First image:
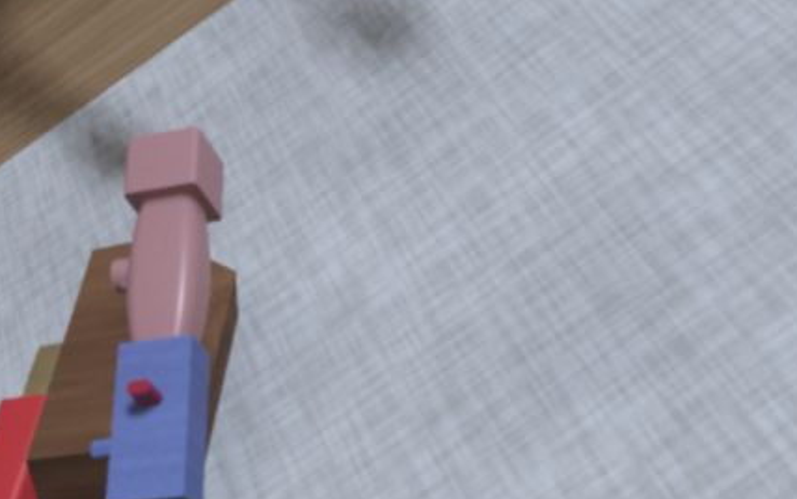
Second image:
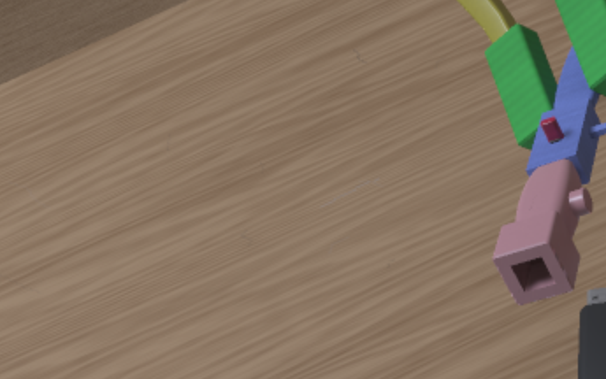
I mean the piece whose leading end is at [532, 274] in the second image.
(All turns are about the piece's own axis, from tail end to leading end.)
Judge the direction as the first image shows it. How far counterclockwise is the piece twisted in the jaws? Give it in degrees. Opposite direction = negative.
19
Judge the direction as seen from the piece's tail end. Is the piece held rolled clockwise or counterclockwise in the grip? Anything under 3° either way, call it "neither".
counterclockwise
